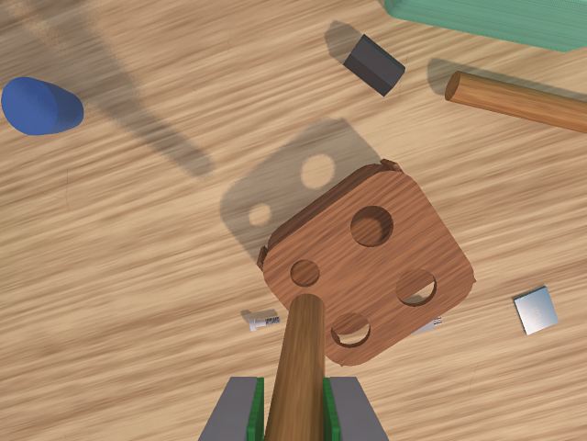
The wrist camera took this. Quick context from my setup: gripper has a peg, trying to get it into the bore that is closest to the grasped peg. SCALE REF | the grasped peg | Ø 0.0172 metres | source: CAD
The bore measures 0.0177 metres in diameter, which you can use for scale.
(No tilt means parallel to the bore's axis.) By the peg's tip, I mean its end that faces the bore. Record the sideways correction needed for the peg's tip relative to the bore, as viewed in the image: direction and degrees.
Left, 6°
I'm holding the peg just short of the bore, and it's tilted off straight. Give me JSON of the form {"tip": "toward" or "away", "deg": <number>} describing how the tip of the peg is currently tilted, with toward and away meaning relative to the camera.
{"tip": "toward", "deg": 2}
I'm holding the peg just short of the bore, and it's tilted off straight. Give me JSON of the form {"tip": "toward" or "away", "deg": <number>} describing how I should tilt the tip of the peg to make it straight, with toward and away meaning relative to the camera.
{"tip": "away", "deg": 2}
